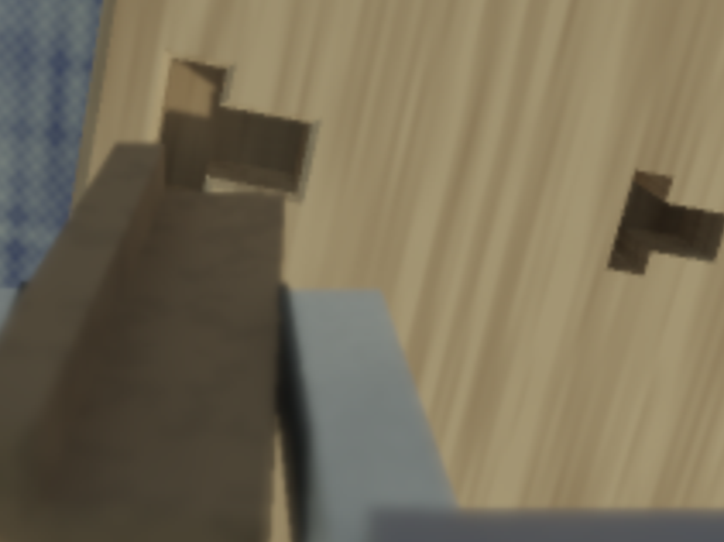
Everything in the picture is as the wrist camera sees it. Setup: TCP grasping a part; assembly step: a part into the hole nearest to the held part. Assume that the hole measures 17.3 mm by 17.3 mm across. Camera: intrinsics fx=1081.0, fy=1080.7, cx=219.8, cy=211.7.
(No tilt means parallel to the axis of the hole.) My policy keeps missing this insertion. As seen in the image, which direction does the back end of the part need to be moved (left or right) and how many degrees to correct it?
Right, 3 degrees
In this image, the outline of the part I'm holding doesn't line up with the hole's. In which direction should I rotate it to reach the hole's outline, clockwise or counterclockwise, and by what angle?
Clockwise, 10°.
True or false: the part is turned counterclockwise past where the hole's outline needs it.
True
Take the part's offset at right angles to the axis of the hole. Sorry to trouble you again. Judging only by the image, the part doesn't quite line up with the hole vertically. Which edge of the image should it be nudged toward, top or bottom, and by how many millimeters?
Top, 1.6 mm
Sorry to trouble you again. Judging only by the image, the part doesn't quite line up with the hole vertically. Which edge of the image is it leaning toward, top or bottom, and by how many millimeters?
Bottom, 1.6 mm
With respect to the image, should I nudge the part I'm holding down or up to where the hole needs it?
up
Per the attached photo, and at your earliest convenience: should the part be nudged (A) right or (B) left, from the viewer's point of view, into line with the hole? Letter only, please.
A
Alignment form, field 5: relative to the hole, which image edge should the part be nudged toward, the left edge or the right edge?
Right edge
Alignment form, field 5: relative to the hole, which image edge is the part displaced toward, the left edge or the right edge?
Left edge
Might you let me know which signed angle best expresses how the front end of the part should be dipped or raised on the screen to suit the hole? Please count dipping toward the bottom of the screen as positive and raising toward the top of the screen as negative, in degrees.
+4°
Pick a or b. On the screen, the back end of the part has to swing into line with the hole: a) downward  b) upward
b
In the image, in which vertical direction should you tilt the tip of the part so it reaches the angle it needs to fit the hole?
Down
